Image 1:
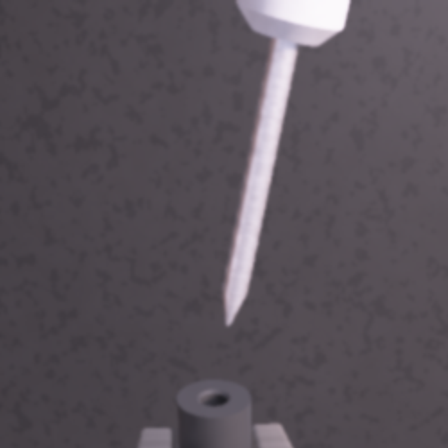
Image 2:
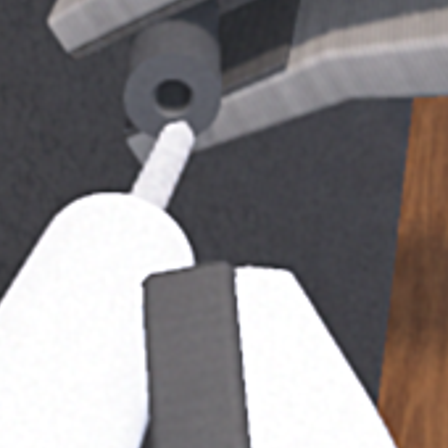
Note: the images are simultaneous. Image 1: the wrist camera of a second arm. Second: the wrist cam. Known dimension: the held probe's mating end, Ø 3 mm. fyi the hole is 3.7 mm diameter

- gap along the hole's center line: 11.9 mm
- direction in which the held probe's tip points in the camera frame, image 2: [0.22, -0.27, 0.94]
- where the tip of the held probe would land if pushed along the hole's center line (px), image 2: [184, 73]
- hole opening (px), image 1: [213, 398]
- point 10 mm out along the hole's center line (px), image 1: [212, 329]
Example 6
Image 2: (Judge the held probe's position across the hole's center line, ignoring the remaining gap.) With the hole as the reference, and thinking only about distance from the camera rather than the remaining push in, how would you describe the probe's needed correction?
Further from the camera
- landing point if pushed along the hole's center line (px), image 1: [228, 407]
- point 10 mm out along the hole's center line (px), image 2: [171, 142]
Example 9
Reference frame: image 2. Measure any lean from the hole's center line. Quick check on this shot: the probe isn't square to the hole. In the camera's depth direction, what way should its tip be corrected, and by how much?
Toward the camera, 8°
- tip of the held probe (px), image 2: [184, 124]
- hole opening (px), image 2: [172, 98]
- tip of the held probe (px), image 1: [227, 324]
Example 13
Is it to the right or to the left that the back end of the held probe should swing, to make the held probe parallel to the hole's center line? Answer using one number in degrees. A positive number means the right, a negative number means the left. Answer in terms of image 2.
8
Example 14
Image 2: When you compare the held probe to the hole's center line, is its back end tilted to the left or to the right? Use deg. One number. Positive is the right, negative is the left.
-8
